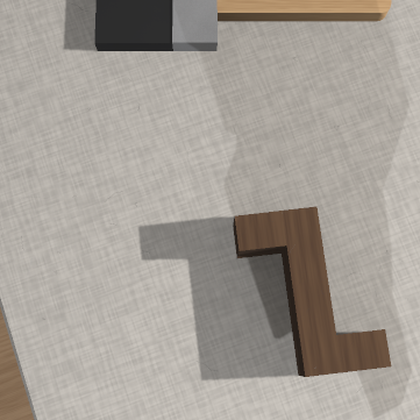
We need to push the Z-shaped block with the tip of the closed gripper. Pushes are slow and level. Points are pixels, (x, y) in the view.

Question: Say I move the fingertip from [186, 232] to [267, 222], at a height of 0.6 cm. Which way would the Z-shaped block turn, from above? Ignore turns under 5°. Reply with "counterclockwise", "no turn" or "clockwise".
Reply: clockwise
